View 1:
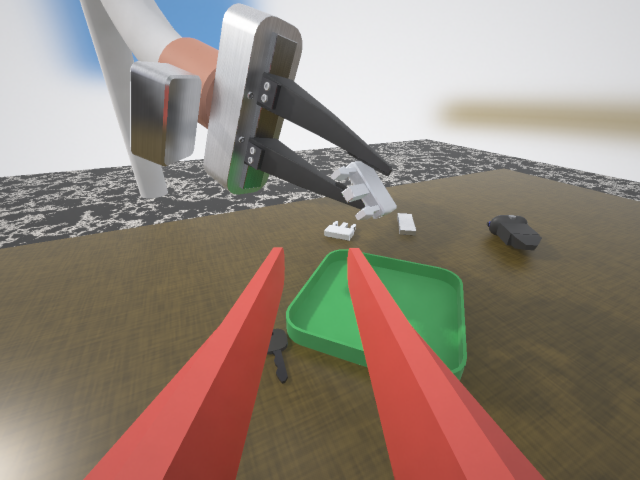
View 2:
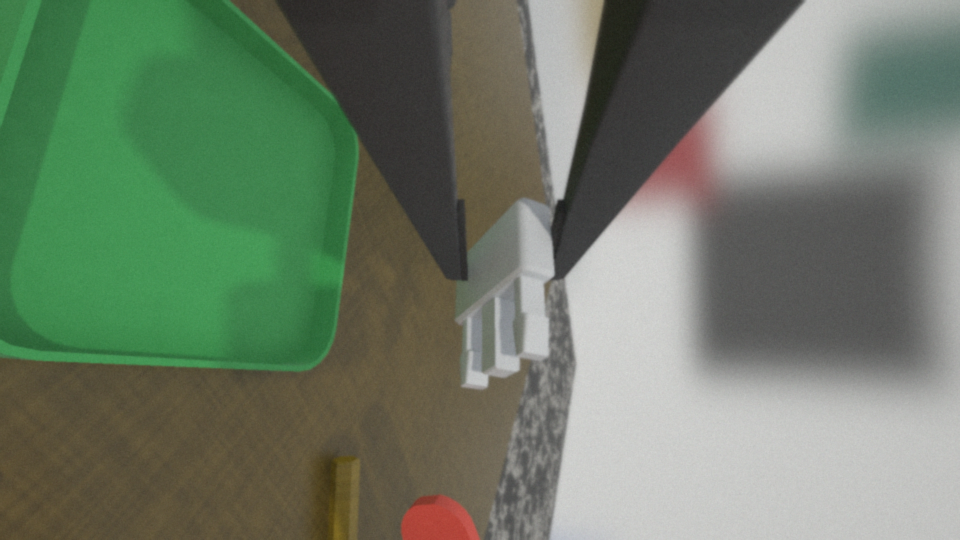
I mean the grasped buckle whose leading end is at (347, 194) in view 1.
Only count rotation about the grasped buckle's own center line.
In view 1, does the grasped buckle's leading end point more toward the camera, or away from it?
Toward
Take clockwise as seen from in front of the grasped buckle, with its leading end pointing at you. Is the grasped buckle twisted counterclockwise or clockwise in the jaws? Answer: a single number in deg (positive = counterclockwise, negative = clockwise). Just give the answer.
-28
